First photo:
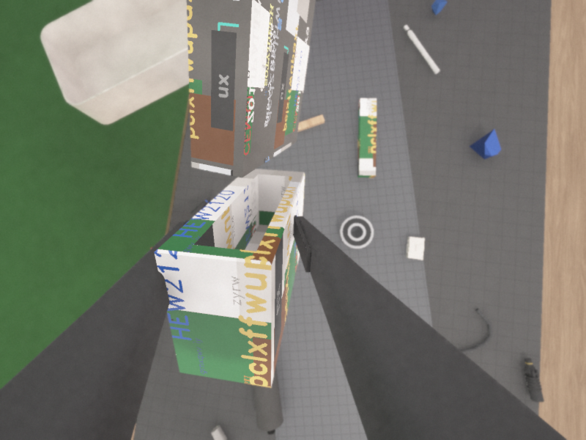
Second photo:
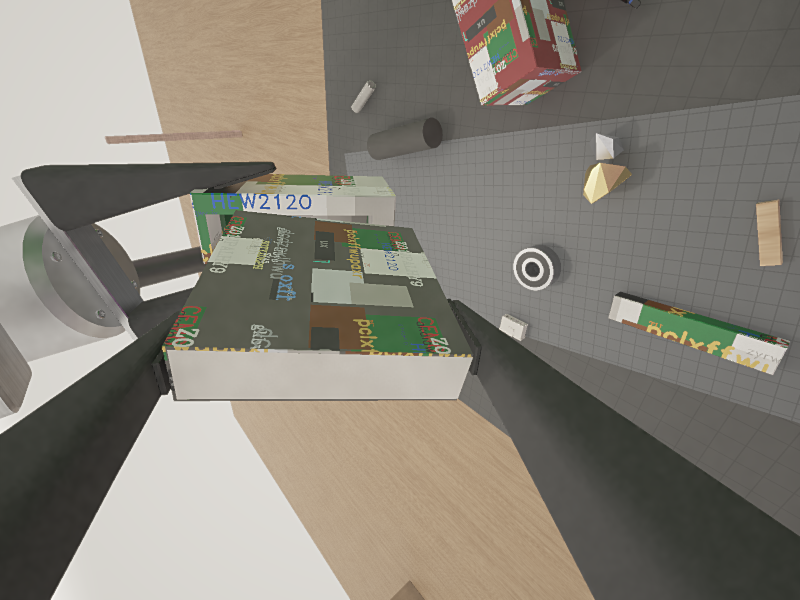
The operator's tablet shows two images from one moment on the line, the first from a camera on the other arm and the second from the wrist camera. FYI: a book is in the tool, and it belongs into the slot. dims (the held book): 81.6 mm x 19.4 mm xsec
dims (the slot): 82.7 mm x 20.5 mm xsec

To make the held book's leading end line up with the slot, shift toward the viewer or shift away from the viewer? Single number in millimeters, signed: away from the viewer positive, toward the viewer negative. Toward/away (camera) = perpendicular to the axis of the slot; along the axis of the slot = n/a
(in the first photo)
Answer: -18

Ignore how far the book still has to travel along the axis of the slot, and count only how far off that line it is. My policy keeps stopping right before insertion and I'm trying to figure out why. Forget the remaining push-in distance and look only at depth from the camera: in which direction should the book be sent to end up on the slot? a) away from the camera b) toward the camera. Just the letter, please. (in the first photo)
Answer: b

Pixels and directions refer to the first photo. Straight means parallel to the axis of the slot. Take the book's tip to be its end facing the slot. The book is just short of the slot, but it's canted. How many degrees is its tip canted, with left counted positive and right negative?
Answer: +5°

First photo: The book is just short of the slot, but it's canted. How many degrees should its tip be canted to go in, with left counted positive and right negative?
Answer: -5°

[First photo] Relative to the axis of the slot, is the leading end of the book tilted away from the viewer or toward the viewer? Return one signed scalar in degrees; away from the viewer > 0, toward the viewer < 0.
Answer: 1

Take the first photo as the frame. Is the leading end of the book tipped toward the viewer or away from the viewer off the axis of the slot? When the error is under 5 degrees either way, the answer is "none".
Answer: none

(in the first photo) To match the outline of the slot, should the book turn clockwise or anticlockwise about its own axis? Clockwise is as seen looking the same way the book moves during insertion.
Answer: Anticlockwise

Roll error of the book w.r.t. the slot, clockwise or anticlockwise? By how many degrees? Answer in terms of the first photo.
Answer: Clockwise, 6 degrees

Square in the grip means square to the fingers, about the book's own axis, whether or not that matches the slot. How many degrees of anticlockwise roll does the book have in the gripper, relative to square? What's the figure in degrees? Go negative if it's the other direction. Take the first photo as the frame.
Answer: -6
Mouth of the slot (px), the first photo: (257, 200)
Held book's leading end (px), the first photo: (257, 151)
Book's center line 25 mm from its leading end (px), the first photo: (261, 94)
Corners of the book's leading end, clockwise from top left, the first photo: (191, 167), (265, 136), (296, 142), (242, 178)
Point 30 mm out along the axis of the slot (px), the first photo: (255, 131)
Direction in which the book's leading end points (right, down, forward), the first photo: [-0.13, 0.89, 0.44]
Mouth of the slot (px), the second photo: (293, 234)
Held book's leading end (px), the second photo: (327, 238)
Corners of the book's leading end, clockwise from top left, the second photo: (235, 209), (412, 227), (405, 262), (238, 249)
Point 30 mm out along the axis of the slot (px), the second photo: (288, 255)
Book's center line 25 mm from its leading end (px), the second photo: (327, 262)
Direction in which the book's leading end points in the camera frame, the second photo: [-0.15, -0.55, 0.82]
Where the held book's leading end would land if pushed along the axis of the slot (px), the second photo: (326, 227)
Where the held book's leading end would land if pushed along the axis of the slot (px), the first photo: (258, 187)
